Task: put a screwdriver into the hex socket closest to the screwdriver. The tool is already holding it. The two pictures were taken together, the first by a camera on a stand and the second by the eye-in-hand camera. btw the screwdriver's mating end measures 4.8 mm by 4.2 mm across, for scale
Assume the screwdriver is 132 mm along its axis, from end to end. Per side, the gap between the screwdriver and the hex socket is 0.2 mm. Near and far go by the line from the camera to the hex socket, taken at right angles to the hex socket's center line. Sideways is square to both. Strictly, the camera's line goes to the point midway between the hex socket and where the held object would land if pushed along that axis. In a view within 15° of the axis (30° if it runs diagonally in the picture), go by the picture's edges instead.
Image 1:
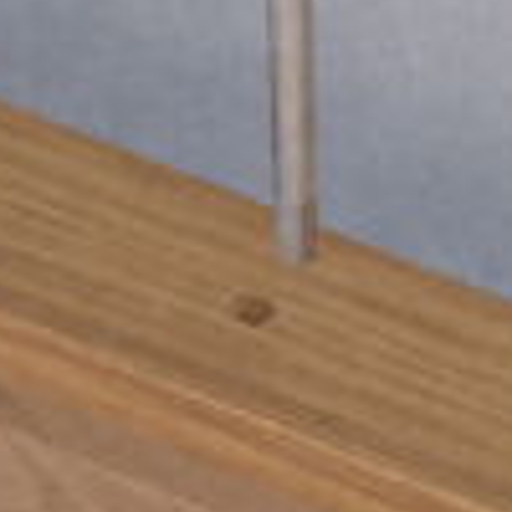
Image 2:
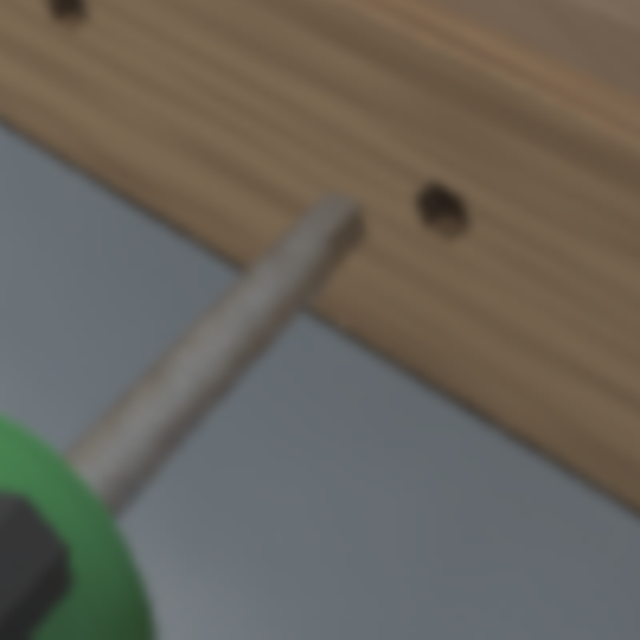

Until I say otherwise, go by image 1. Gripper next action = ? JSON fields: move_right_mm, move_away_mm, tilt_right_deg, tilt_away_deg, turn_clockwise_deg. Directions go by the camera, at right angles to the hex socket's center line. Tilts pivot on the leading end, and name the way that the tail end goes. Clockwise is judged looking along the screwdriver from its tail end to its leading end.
{"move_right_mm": -4.1, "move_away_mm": 1.2, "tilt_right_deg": 7, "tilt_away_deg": -3, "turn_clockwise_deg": 0}

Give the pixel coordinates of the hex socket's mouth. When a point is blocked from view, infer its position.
(252, 308)

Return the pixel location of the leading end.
(298, 253)

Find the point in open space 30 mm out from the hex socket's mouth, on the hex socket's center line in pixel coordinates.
(277, 129)

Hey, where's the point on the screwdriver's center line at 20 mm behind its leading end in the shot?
(294, 122)

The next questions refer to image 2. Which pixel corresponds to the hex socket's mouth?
(442, 212)

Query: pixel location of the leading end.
(341, 218)

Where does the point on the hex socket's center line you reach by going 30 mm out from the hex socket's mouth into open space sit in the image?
(296, 296)

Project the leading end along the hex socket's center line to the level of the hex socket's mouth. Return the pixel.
(396, 189)

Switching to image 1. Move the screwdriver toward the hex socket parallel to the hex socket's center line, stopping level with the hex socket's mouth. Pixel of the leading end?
(288, 321)

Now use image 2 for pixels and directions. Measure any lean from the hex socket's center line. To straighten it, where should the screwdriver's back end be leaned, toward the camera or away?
It should be leaned away from the camera.
